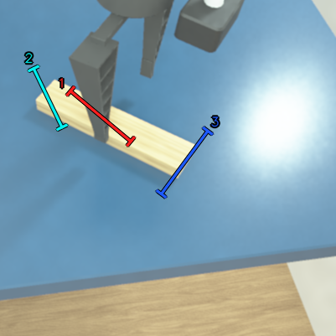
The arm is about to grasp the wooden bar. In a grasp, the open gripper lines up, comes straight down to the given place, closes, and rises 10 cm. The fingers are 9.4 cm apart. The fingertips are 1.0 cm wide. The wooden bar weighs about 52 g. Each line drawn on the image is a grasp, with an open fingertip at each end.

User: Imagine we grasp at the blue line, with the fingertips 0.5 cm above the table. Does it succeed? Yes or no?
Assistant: Yes
